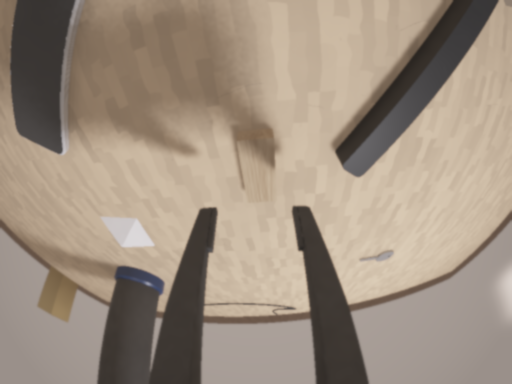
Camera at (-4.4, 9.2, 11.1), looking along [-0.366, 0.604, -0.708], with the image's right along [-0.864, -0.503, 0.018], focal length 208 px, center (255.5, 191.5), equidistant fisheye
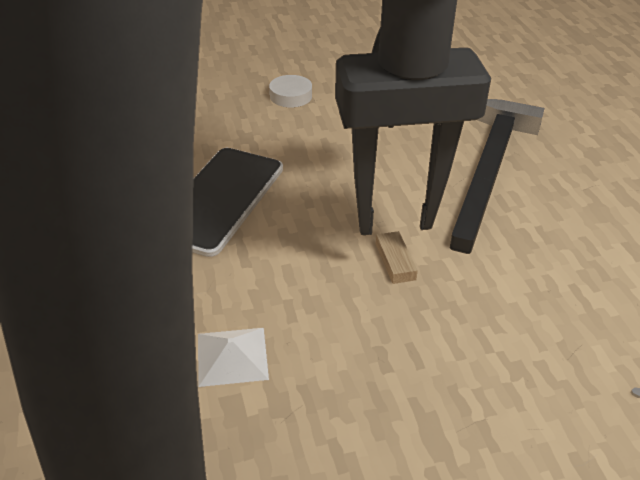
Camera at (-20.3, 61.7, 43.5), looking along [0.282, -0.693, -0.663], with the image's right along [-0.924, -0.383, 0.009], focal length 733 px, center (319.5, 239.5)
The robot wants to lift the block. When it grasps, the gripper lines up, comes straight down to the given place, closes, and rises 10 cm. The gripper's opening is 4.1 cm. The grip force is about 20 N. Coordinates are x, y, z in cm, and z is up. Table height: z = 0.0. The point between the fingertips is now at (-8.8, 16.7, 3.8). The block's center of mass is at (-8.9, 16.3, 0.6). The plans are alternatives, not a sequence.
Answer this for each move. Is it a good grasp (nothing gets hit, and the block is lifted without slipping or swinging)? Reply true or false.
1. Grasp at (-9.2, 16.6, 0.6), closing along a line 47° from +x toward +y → true
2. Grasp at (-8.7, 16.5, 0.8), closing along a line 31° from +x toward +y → true
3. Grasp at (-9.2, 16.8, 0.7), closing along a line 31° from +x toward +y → true
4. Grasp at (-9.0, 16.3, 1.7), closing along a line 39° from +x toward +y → false
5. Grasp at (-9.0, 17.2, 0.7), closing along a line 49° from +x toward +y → true
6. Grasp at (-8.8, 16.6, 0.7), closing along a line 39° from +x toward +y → true
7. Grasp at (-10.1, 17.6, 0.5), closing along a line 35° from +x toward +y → true
